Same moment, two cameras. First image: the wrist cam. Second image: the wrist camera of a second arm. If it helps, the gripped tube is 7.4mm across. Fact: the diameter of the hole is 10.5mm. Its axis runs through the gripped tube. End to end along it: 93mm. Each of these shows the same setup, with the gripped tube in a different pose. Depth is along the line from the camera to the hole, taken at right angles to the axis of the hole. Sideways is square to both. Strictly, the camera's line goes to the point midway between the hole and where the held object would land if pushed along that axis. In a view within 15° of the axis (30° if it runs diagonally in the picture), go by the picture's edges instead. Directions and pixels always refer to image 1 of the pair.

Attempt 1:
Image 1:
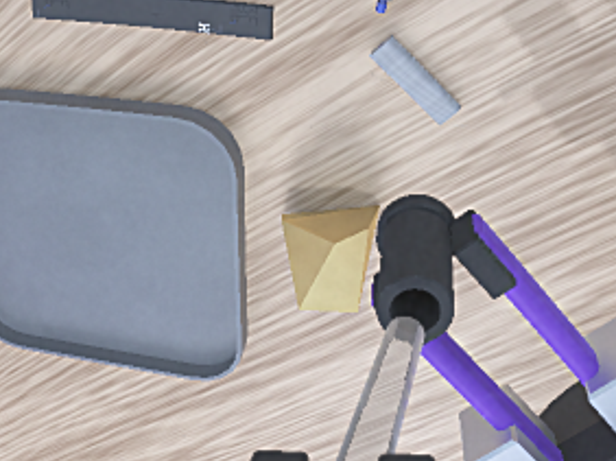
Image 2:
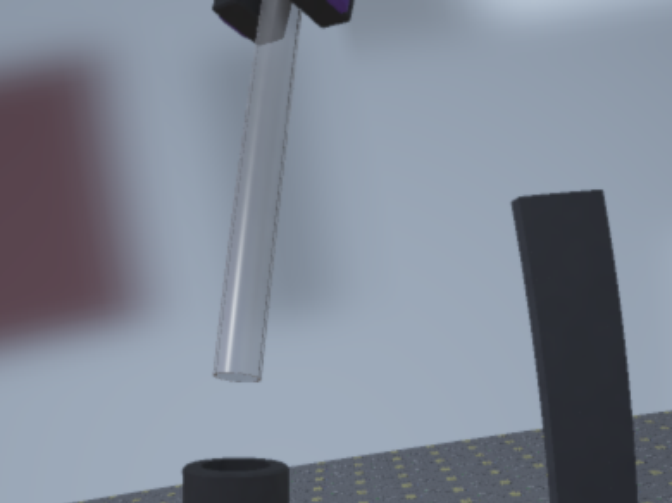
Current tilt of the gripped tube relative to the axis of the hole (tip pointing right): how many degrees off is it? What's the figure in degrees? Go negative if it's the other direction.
5
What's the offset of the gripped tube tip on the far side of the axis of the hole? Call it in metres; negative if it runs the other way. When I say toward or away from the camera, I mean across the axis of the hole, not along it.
-0.0024
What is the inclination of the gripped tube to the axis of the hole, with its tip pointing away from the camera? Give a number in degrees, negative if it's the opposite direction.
15
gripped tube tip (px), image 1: x=405, y=335
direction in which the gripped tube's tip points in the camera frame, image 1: [0.11, -0.32, 0.94]

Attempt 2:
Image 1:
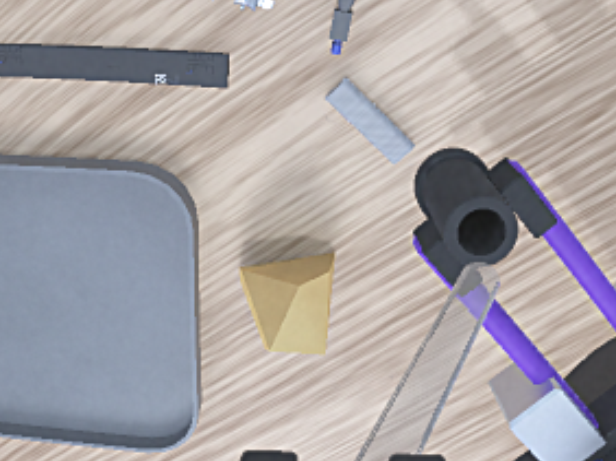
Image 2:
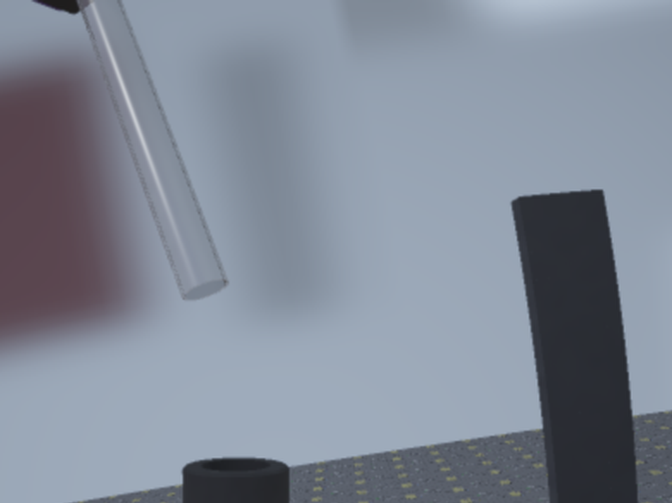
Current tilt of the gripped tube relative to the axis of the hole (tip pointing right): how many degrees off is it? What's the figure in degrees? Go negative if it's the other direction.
22
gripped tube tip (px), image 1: x=480, y=280
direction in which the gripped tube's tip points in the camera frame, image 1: [0.28, -0.46, 0.84]

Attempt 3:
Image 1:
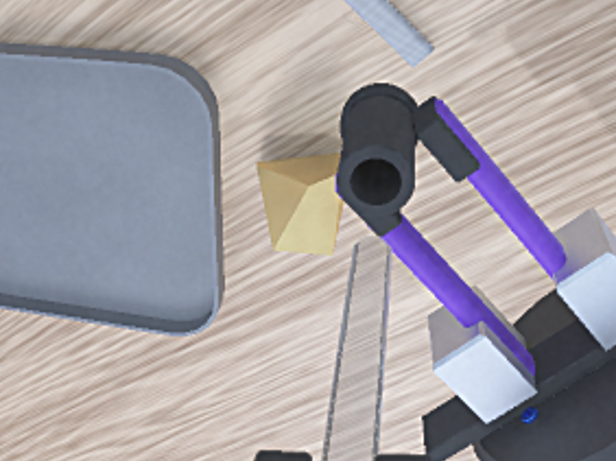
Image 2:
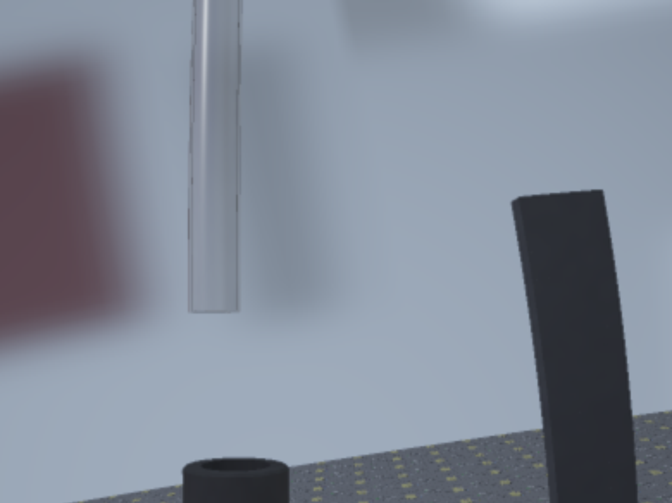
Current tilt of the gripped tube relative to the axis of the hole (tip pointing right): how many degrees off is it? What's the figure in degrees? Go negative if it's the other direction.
1
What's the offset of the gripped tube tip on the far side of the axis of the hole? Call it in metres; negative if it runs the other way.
0.0044
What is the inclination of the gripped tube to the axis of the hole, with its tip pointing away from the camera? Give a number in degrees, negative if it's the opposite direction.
1
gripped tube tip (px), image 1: x=372, y=253
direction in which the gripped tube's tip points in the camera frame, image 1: [0.03, -0.53, 0.85]

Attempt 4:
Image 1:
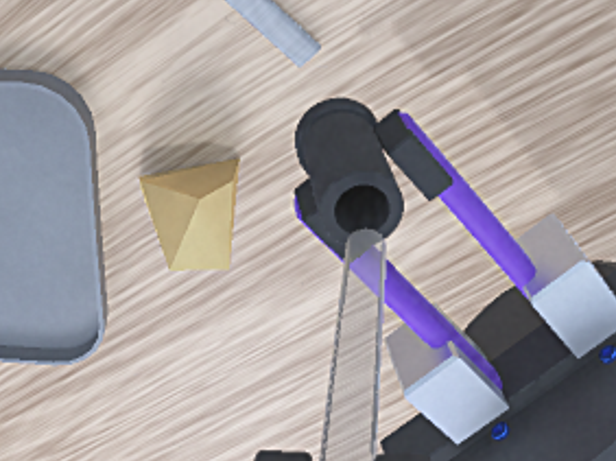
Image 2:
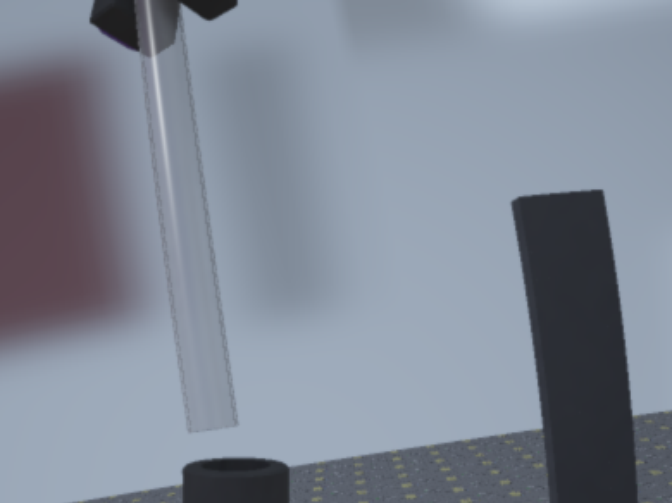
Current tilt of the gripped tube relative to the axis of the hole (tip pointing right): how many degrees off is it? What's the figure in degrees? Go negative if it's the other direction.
10
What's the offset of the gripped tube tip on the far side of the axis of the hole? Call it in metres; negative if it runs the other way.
0.0044
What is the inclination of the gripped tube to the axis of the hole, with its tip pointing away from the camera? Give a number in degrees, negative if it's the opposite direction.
4
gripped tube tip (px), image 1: x=366, y=246
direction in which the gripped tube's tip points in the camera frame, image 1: [0.01, -0.55, 0.84]

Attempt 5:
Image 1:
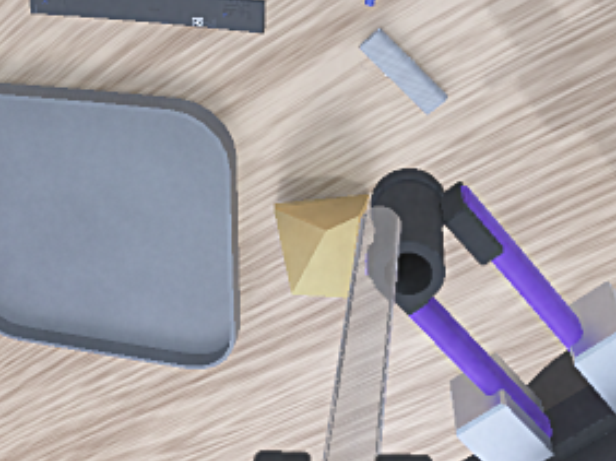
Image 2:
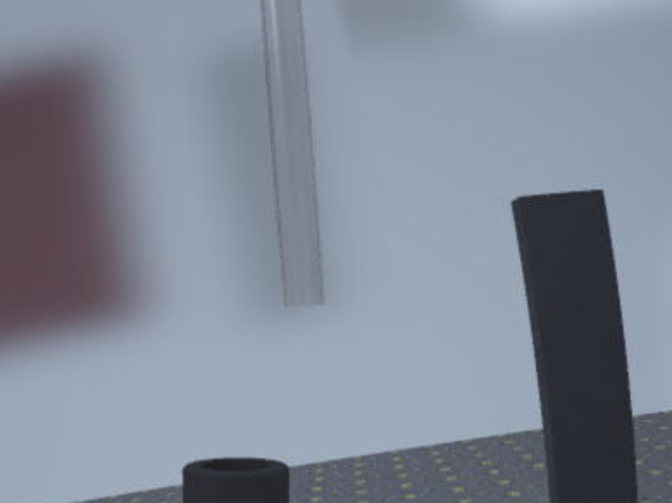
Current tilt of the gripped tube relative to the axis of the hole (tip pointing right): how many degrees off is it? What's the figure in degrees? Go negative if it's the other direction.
2
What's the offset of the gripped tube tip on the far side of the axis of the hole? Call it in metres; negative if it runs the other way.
-0.0236
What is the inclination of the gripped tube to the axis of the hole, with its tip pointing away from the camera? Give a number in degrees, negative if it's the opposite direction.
-4
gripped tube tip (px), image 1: x=380, y=224
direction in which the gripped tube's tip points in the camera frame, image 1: [0.05, -0.60, 0.80]
